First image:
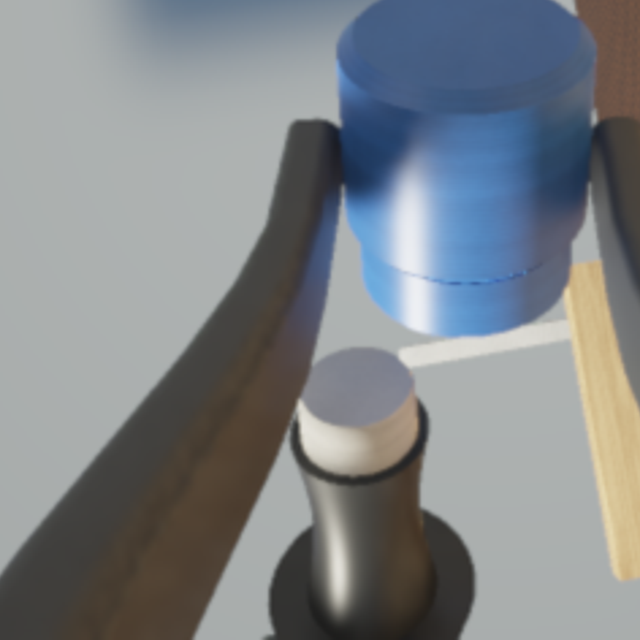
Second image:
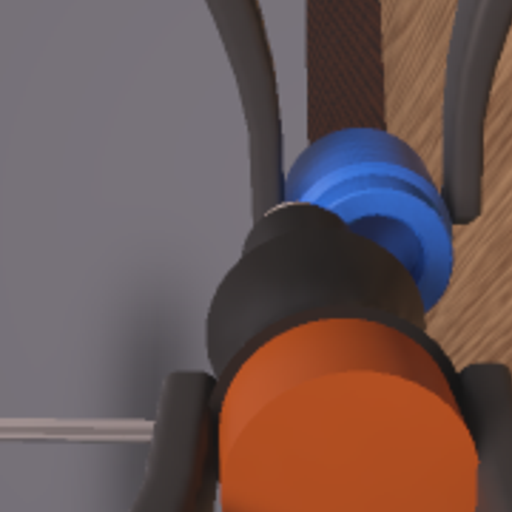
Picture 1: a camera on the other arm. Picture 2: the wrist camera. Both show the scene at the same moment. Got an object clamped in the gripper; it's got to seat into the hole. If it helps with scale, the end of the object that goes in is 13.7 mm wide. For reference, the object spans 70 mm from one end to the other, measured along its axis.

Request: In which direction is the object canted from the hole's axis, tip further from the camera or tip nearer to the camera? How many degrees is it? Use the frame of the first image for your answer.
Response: Further, 2°
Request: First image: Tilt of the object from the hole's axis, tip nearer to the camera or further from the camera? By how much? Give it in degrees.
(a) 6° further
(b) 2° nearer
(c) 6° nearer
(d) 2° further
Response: d
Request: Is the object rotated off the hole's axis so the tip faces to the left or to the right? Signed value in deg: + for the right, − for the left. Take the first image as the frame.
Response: -1
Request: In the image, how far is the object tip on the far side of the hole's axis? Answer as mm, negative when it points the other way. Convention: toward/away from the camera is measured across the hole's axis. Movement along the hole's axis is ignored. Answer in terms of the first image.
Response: -7
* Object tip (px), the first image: (356, 385)
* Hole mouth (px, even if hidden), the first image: (466, 265)
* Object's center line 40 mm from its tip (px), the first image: (375, 620)
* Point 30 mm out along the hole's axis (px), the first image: (467, 445)
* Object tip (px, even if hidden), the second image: (297, 244)
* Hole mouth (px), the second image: (376, 263)
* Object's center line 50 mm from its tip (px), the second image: (330, 393)
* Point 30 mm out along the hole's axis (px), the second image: (402, 347)
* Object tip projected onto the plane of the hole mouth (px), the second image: (293, 219)
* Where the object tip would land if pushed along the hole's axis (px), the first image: (352, 314)
